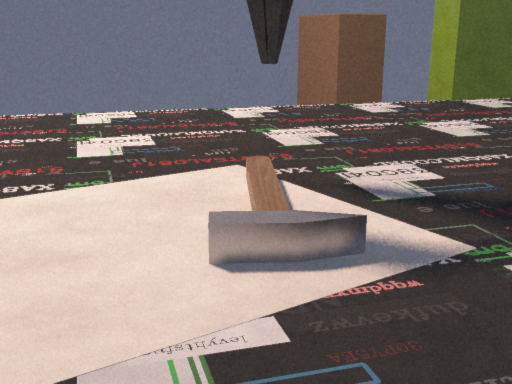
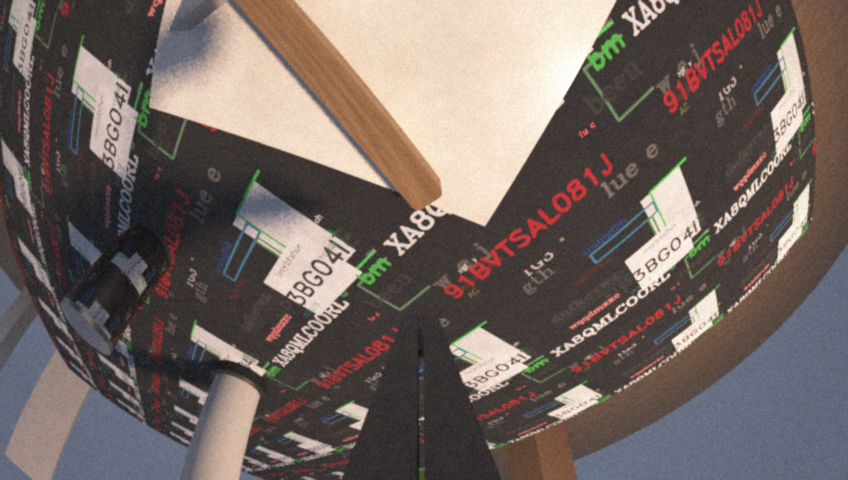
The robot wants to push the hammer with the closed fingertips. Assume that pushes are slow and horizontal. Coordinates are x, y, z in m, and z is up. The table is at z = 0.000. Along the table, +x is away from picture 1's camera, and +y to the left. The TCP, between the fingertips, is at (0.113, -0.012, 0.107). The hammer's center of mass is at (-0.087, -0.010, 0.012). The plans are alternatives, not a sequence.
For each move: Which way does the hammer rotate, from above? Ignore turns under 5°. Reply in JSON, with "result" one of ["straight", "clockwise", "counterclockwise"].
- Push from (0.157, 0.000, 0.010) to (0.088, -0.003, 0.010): {"result": "straight"}
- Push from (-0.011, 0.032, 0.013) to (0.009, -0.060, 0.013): {"result": "clockwise"}
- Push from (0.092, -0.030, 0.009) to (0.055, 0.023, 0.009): {"result": "counterclockwise"}
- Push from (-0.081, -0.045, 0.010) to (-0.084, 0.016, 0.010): {"result": "counterclockwise"}
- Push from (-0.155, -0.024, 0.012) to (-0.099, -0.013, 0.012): {"result": "straight"}
